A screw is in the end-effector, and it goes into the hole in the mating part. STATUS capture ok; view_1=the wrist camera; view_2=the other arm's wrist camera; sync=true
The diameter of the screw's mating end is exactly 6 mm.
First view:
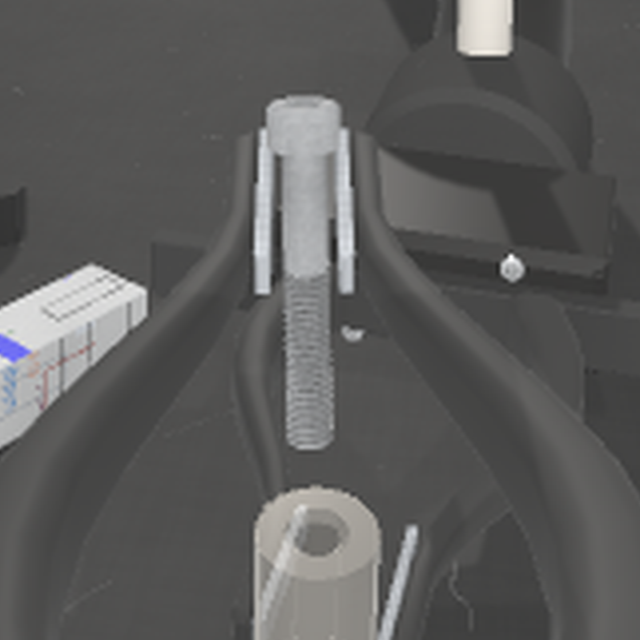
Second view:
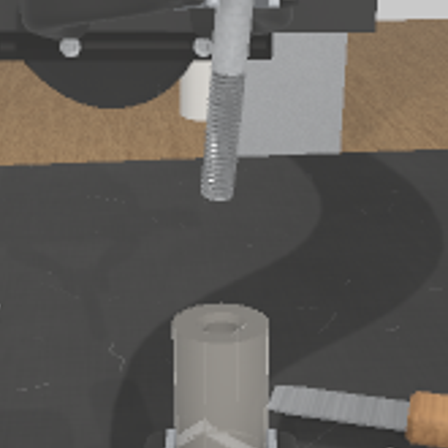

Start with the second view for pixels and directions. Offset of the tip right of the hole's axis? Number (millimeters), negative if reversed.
-0.6
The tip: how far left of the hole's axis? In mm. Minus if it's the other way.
+0.6
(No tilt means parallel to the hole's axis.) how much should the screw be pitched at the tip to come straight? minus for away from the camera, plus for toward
+12°
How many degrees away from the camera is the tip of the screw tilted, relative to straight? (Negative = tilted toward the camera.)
12°
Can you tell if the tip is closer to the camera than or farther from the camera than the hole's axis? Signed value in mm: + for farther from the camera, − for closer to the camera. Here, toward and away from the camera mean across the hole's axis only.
+7.8
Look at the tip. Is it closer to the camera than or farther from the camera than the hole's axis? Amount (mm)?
Farther, 7.8 mm
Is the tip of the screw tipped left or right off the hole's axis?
Left
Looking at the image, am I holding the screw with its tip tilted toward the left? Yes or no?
Yes
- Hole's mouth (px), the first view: (317, 531)
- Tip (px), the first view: (309, 439)
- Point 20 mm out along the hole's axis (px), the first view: (319, 413)
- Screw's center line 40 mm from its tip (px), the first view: (303, 136)
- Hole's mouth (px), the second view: (220, 322)
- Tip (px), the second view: (217, 193)
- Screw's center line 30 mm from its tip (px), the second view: (232, 25)
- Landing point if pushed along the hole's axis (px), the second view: (217, 305)
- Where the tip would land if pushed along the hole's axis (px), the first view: (307, 573)
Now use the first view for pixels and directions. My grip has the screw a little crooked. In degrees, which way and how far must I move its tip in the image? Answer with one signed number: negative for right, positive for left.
2°
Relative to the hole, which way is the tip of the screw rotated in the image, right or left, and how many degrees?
Right, 2 degrees
